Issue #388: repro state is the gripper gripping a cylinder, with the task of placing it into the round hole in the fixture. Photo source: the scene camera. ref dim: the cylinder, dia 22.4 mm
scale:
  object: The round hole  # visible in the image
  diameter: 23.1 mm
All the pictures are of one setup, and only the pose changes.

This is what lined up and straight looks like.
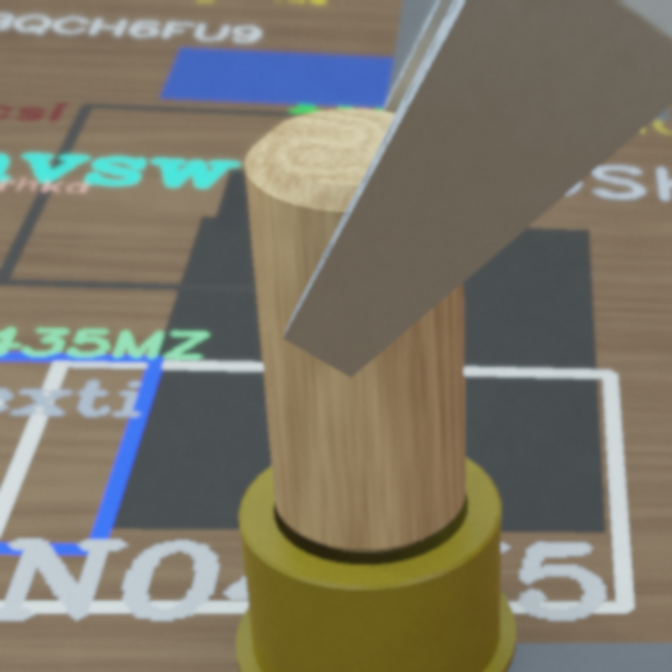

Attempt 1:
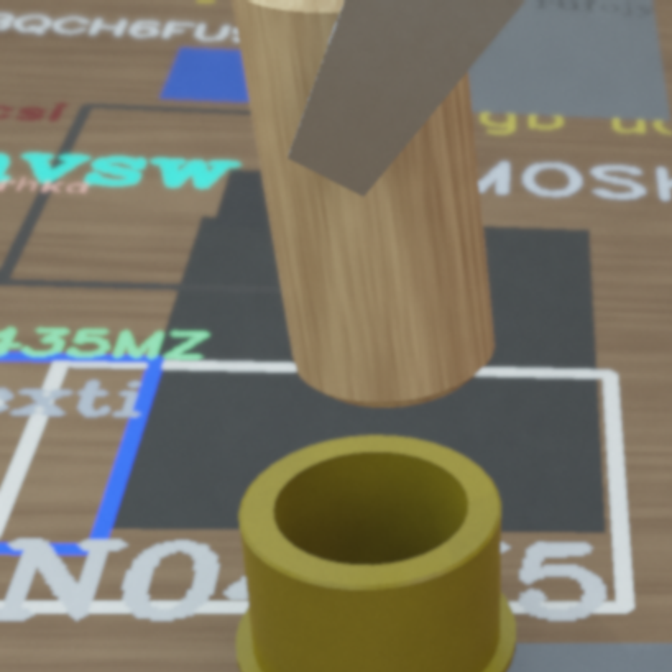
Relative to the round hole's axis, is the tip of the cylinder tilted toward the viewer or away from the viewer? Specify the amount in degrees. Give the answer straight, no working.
toward, 2 deg
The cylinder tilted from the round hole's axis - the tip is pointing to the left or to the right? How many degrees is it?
right, 5 deg
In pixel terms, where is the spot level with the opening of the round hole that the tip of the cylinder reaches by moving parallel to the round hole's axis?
[402, 507]

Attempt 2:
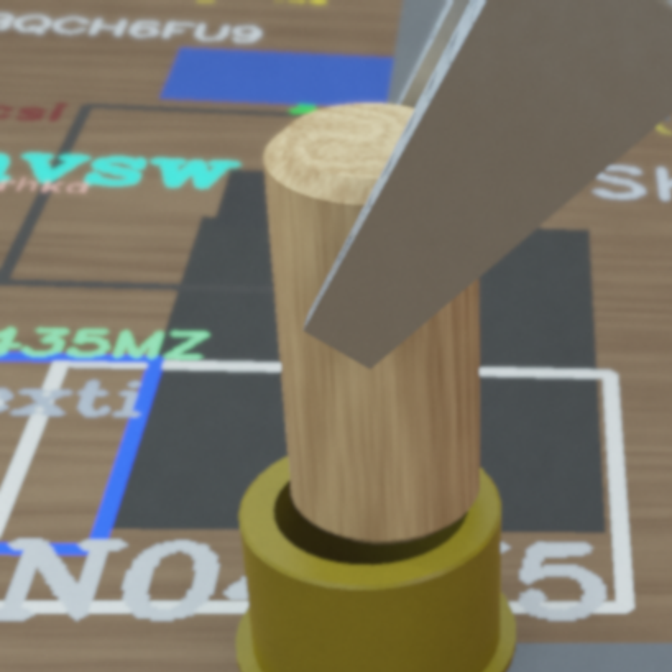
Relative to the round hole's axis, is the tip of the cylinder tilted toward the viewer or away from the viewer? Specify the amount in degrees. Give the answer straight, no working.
0 deg
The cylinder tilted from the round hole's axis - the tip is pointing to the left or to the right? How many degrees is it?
0 deg
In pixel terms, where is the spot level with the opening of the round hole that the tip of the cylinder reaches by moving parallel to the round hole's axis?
[387, 497]

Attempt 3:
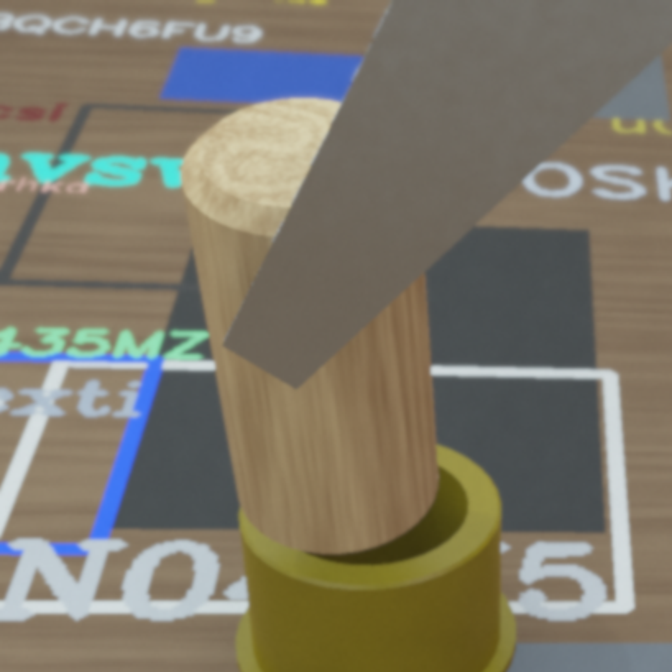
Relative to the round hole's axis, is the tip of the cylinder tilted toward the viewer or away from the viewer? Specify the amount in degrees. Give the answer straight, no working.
away, 9 deg
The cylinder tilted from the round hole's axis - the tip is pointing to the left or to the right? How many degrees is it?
right, 2 deg
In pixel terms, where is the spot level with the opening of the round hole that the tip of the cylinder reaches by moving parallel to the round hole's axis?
[343, 538]
